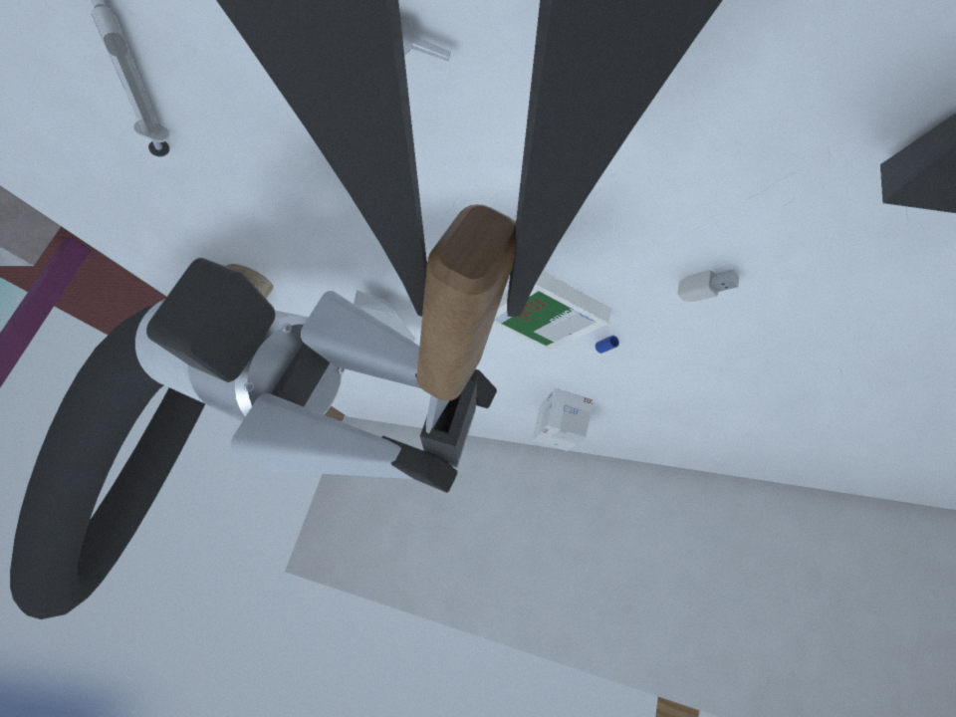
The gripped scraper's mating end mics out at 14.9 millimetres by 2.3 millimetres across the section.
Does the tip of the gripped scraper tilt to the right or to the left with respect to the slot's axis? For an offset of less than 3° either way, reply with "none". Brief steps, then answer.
Tip at [438, 414]
50 mm back along its center line: [452, 352]
If it were straight, that would be at [429, 350]
The difference has a component of 23.0 px to the right
At about 3.83 px/mm, that's 23.0 / 3.83 = 6.0 mm
Its rear end leans asin(6.0 / 50) = 7° that way, so its tip points to the left
Answer: left
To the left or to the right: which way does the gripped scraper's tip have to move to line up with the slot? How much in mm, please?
3.9 mm right
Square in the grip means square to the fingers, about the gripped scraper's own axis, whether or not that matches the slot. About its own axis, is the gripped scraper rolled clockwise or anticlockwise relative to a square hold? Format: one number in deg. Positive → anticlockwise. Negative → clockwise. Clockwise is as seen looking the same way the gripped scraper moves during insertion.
-29
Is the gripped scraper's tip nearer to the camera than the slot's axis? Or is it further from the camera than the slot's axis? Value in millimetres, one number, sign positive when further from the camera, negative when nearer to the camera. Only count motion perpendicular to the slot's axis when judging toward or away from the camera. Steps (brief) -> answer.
Tip at [438, 414], slot at [448, 408]
Gap along the axis ≈ 12.4 mm
Pushed straight in, it lands at [440, 426]
Its miss has a component of 16.6 px nearer to the camera
Scale that way ≈ 2.58 px/mm
Offset = 16.6 / 2.58 = 6.4 mm
Answer: -6.4
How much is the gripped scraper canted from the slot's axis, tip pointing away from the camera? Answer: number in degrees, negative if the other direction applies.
1
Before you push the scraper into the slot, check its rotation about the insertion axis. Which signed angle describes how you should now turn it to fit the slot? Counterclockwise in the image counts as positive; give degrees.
+12°
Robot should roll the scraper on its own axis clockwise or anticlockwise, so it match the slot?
anticlockwise
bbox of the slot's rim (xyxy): [434, 384, 462, 432]
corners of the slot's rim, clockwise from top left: [449, 384], [462, 388], [448, 432], [434, 428]
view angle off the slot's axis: 20°
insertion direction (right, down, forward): [-0.01, 0.43, 0.90]
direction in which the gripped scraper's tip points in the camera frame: [-0.14, 0.42, 0.90]
